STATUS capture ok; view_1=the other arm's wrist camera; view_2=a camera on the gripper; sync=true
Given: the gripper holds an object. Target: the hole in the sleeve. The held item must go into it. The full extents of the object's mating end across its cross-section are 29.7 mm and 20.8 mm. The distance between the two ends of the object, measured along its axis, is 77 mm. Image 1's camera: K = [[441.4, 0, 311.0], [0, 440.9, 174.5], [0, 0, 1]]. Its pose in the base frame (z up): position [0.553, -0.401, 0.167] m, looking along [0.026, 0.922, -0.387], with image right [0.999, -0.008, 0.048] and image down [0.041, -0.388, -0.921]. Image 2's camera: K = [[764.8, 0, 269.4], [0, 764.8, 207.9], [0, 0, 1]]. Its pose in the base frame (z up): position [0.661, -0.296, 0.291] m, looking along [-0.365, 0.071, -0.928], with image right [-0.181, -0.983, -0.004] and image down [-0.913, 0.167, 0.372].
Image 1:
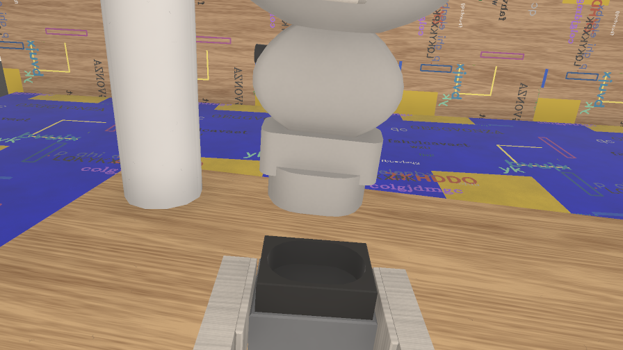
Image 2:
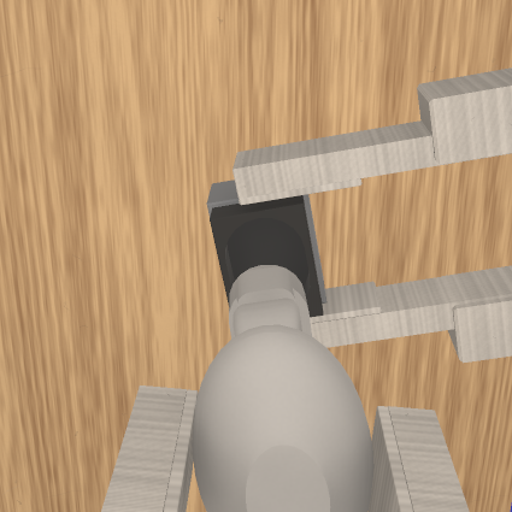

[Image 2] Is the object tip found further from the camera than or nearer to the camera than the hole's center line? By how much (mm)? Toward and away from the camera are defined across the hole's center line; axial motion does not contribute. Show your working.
Image 2: tip at x=269, y=311, hole at x=267, y=268
Image 1: tip at x=314, y=198, hole at x=316, y=261
Let g be the gap along the axis, d the offset away from image 2's camera, and s the offset to the right in image 2
s ≈ 0.6 mm
In image 2 it looks 11.8 mm out along the axis: 0.4 g + 0.92 d = 11.8
In image 1 it looks 19.0 mm out along the axis: 0.83 g + 0.06 d - 0.55 s = 19.0
Solving: g = 23.1 mm, d = 2.8 mm
Answer: Further, 2.8 mm

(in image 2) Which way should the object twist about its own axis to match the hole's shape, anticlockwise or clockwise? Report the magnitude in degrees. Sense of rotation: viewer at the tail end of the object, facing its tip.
Anticlockwise, 3°

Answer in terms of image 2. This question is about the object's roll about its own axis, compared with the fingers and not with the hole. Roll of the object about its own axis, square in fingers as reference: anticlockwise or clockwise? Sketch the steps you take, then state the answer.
Across its tip, its midline runs from x=233, y=317 to x=304, y=306
Square in the fingers, that would run from x=233, y=309 to x=304, y=314
So it's rolled about 13° anticlockwise
Answer: Anticlockwise

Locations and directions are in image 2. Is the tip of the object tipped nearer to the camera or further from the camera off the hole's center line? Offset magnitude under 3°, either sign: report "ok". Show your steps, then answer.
If it were straight, the object would be seen about 27° from end-on
It's seen about 26° from end-on
Its tail end leans 27 - 26 = 1° nearer to the camera, so its tip points further from the camera
Answer: ok
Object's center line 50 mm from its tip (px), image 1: x=333, y=33
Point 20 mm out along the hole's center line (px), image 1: x=322, y=208
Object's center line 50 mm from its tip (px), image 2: x=279, y=416
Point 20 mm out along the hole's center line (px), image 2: x=267, y=297
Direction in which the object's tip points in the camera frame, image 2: [-0.05, -0.32, 0.95]
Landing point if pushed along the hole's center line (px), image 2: x=269, y=277
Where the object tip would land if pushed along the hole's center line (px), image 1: x=308, y=260

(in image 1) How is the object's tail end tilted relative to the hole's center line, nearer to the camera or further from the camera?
Nearer

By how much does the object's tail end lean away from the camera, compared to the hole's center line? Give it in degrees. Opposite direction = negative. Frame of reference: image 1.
-3
